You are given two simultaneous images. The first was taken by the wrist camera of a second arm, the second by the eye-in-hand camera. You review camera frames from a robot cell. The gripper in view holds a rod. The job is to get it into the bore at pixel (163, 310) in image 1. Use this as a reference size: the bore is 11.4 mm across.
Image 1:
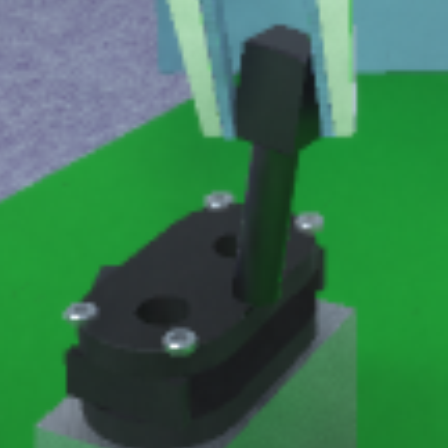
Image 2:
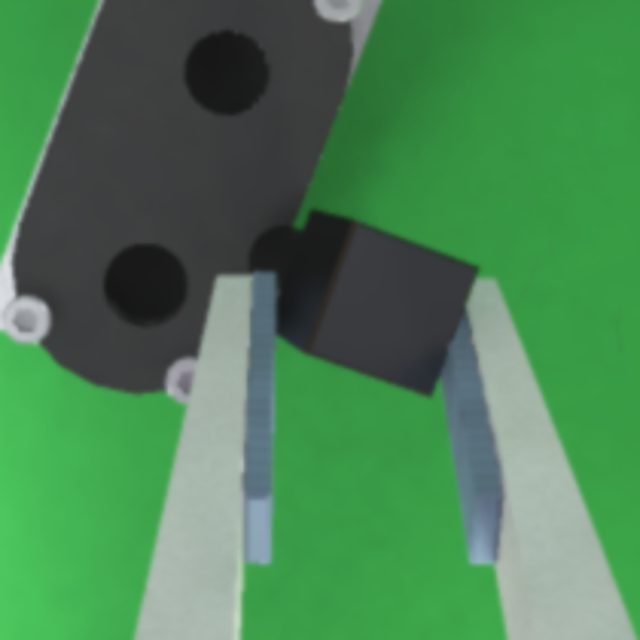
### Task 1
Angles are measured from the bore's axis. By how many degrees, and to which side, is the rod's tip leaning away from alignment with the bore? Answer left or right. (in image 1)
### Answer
8.8 degrees, left

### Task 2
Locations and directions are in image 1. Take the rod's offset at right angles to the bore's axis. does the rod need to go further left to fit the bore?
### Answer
yes

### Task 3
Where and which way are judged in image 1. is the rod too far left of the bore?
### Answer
no

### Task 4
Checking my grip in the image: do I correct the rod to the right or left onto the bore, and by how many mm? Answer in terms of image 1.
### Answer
Left, 18.6 mm
